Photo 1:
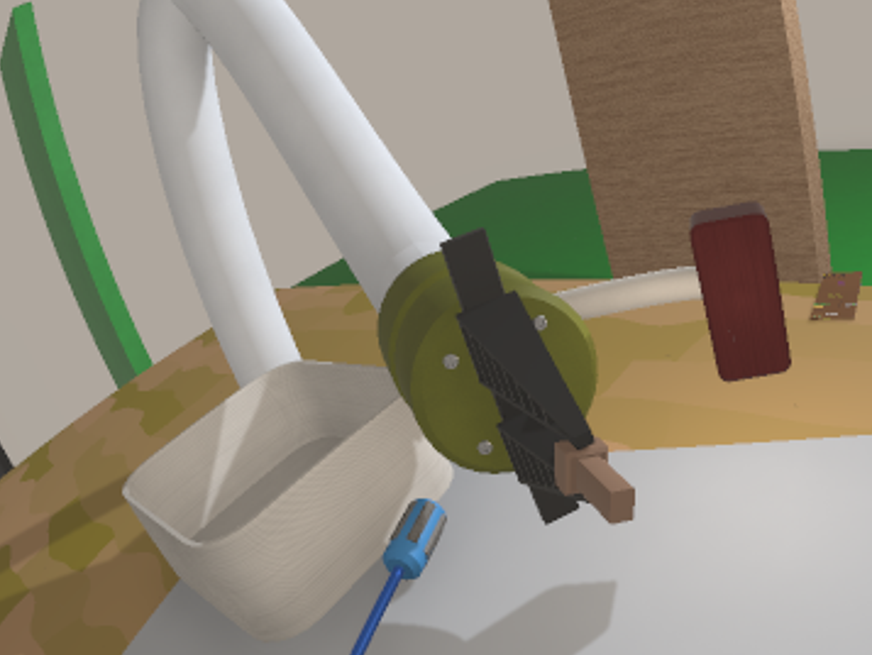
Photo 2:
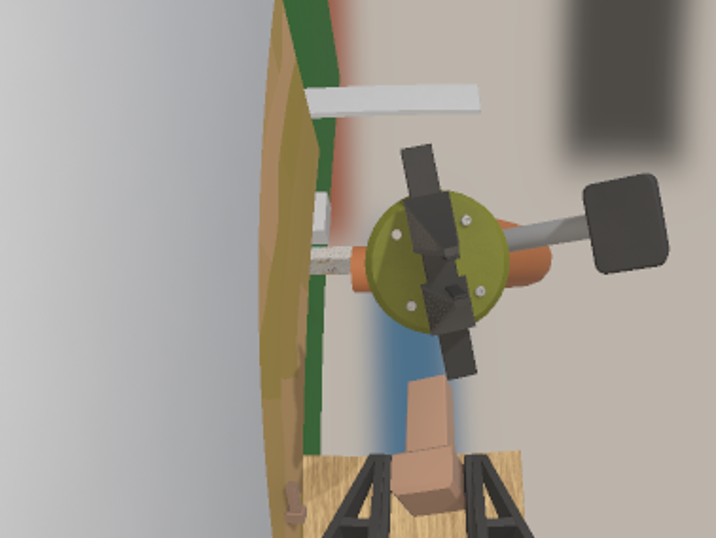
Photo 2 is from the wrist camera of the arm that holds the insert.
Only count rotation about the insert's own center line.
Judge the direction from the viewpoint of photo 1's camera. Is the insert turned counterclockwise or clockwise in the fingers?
clockwise
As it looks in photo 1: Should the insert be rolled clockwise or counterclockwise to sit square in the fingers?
counterclockwise
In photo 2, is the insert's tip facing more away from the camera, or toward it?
away
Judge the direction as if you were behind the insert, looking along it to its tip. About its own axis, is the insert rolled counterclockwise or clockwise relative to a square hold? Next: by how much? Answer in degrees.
18 degrees counterclockwise
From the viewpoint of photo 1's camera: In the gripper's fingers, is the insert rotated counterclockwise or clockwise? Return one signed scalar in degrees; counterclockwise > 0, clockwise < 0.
-18
